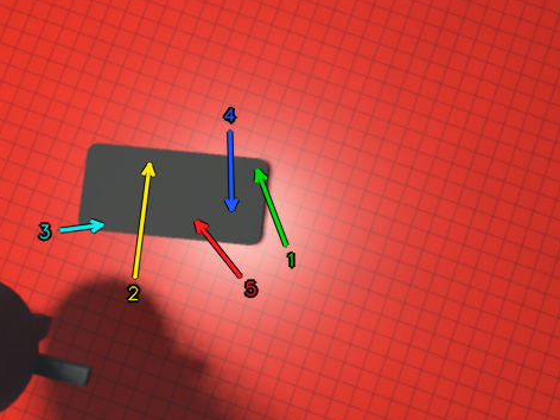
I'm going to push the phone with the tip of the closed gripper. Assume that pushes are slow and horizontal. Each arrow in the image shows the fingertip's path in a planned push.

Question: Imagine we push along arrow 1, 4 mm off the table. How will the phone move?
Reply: It slides, and turns counterclockwise by about 15° (seen from above).
